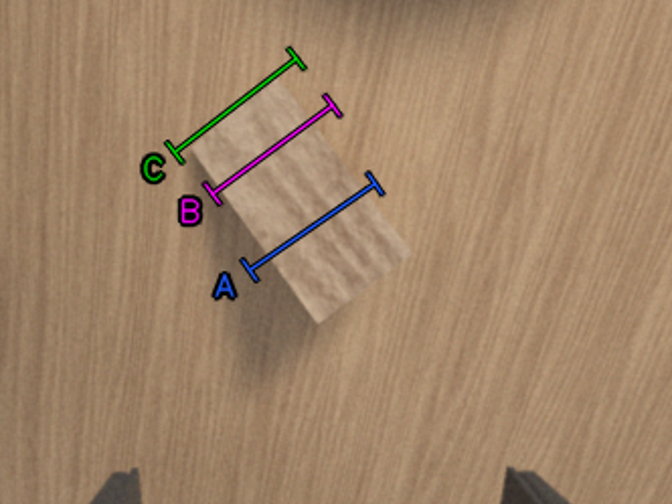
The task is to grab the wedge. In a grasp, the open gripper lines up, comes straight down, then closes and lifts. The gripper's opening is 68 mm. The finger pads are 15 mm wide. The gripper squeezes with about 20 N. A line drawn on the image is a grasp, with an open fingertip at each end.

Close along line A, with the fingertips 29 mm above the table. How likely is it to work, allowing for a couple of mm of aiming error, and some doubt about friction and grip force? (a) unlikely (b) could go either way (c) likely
c
